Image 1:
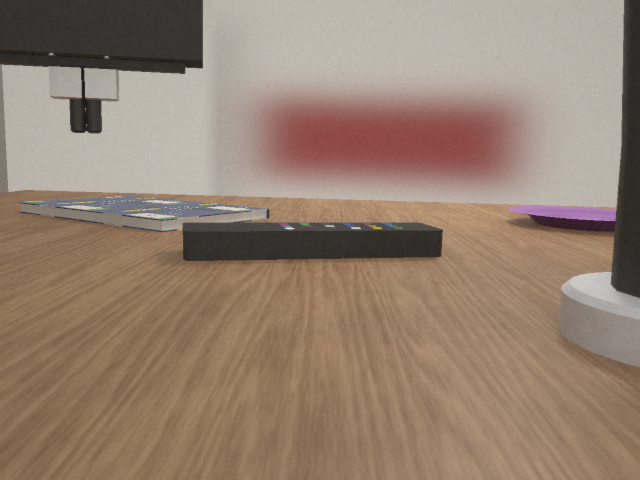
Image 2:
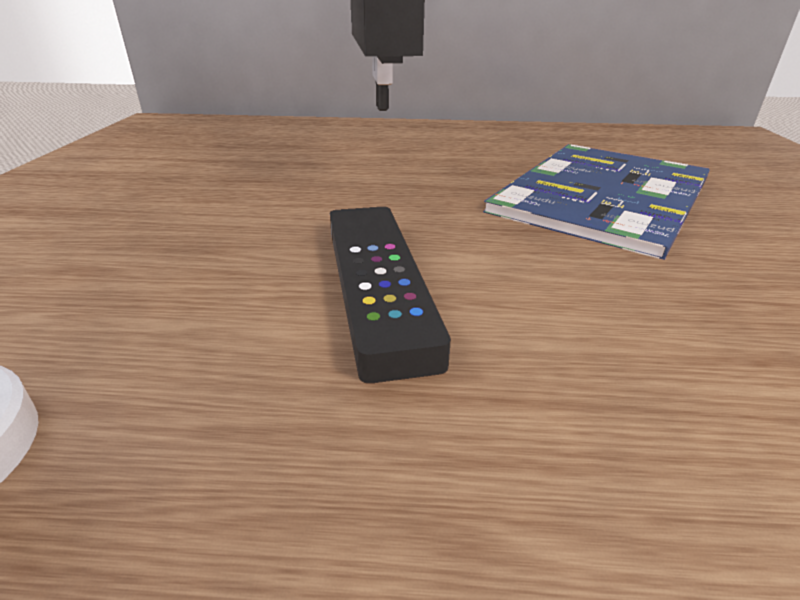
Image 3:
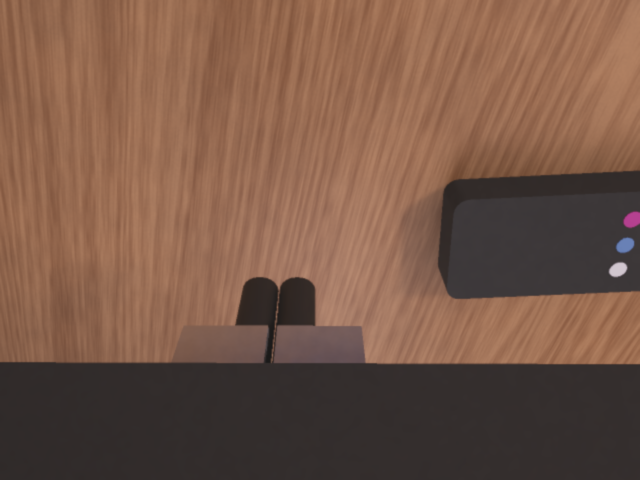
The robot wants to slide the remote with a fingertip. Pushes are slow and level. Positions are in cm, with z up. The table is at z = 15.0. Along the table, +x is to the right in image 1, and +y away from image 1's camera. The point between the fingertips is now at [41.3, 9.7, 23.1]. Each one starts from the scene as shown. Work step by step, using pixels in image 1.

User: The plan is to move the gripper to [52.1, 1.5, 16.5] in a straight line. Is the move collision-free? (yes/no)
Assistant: Path of the gripper's tip: [86, 133] to [223, 250]
Height above the table: 8.1 cm to 1.5 cm
Nothing is in the way.
Answer: yes

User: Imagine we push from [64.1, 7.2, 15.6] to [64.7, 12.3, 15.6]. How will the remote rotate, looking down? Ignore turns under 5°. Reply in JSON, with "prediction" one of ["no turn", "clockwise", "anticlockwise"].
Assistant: Center of mass: [313, 239]
Path: [415, 255] to [412, 243]
Looking along the push, its line passes 7.2 cm right of the center of mass.
Pushing on the right turns it counterclockwise.
Answer: {"prediction": "anticlockwise"}

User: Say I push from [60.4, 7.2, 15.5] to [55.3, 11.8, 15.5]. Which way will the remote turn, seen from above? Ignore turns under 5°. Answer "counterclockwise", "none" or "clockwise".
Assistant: Center of mass: [313, 239]
Path: [361, 254] to [287, 242]
Looking along the push, its line passes 0.2 cm left of the center of mass.
That leaves almost no lever to turn it.
Answer: none

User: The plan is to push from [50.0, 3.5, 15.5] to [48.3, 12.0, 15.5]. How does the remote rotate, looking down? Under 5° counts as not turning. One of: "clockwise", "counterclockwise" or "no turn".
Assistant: Center of mass: [313, 239]
Path: [193, 260] to [195, 239]
Looking along the push, its line passes 8.4 cm left of the center of mass.
Pushing on the left turns it clockwise.
Answer: clockwise

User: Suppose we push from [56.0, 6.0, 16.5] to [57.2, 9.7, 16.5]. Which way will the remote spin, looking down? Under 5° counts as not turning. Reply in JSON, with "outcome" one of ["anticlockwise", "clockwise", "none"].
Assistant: Center of mass: [313, 239]
Path: [294, 240] to [313, 233]
Looking along the push, its line passes 0.2 cm right of the center of mass.
That leaves almost no lever to turn it.
Answer: {"outcome": "none"}

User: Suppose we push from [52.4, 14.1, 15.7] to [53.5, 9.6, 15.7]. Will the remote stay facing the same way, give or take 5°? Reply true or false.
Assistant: Center of mass: [313, 239]
Path: [253, 233] to [261, 242]
Looking along the push, its line passes 3.7 cm right of the center of mass.
Pushing on the right turns it counterclockwise.
Answer: false

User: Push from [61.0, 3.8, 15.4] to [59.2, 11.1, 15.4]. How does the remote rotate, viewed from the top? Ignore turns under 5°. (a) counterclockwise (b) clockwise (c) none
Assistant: Center of mass: [313, 239]
Path: [373, 265] to [341, 246]
Looking along the push, its line passes 2.2 cm right of the center of mass.
Pushing on the right turns it counterclockwise.
Answer: a

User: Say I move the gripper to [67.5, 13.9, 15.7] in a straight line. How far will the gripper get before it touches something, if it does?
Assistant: Path of the gripper's tip: [86, 133] to [445, 239]
Height above the table: 8.1 cm to 0.7 cm
After 23.0 cm, a finger hits the remote at [390, 223].
Answer: About 23.0 cm
